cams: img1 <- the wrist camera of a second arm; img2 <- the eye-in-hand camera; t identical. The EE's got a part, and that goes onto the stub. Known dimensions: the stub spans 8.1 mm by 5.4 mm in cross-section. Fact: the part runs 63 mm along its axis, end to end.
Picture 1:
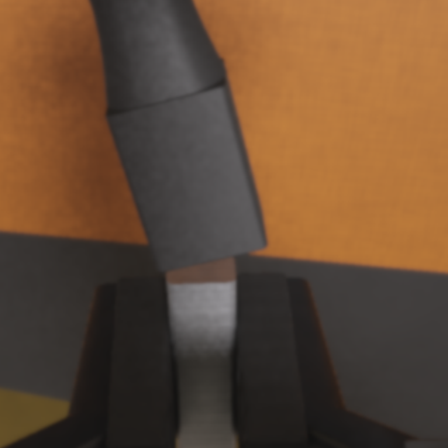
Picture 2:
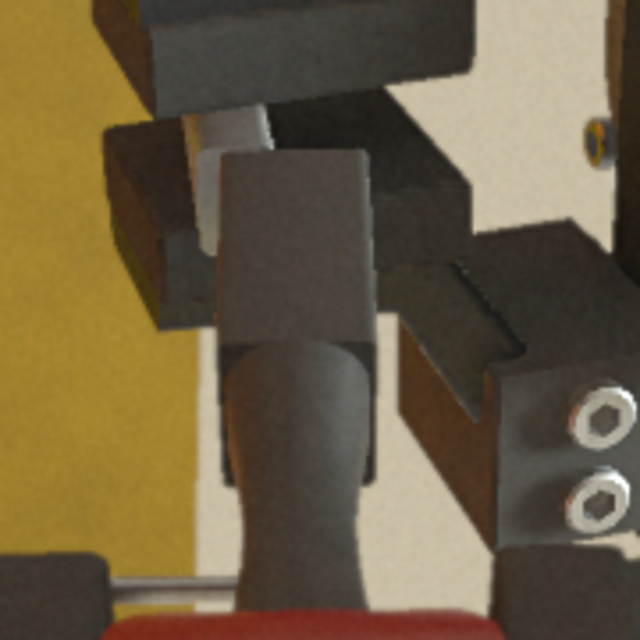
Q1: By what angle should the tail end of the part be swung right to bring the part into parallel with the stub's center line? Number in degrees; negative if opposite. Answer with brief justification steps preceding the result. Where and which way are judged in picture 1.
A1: Leading end at (211, 240)
20 mm back along its center line: (161, 71)
If it were straight, that would be at (207, 71)
The difference has a component of 46.3 px left
At about 10.18 px/mm, that's 46.3 / 10.18 = 4.5 mm
Its tail end leans asin(4.5 / 20) = 13° that way, so its leading end points right
Answer: 13
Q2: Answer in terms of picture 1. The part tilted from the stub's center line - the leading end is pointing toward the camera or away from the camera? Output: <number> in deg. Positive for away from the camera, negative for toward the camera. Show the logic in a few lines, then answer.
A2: If it were straight, the part would be seen about 55° from end-on
It's seen about 61° from end-on
Its tail end leans 61 - 55 = 6° away from the camera, so its leading end points toward the camera
Answer: -6
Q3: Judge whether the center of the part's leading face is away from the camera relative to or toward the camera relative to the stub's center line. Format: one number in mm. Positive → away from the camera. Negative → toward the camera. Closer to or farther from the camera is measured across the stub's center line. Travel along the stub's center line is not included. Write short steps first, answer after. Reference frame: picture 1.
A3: Picture 1: leading end at (211, 240), stub at (200, 269)
Picture 2: leading end at (294, 220), stub at (237, 200)
Let g be the gap along the axis, d the offset away from picture 1's camera, and s the offset to the right in picture 1
s ≈ 1.3 mm
In picture 1 it looks 3.1 mm out along the axis: 0.8 g + 0.6 d - 0.01 s = 3.1
In picture 2 it looks 3.4 mm across the axis (right is positive): -0.99 d + 0.14 s = 3.4
Solving: g = 6.3 mm, d = -3.3 mm
Answer: -3.3
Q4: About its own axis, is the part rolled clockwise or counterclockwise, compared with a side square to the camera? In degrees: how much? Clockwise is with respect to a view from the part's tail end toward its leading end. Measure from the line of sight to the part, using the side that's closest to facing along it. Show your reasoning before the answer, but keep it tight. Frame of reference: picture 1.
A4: Across its leading end, its midline runs from (159, 252) to (265, 228)
Square to the camera, that would run from (159, 256) to (264, 225)
So it's rolled about 7° clockwise
Answer: clockwise, 7 deg
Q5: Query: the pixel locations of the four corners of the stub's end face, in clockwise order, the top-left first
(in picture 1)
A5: (166, 257), (234, 254), (236, 282), (166, 284)
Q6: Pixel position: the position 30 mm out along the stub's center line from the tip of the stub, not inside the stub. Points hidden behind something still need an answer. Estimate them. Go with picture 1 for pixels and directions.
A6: (192, 24)
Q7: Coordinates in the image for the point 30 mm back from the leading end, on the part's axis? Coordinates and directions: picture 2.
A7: (300, 563)
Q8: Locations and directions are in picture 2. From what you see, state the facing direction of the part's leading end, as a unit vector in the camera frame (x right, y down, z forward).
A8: [0.00, -0.70, 0.71]
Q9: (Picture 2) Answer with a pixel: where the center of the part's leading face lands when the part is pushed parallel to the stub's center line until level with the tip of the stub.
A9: (284, 180)
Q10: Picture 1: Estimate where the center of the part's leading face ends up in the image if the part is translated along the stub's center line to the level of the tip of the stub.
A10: (213, 286)
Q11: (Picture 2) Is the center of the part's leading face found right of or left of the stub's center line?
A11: right
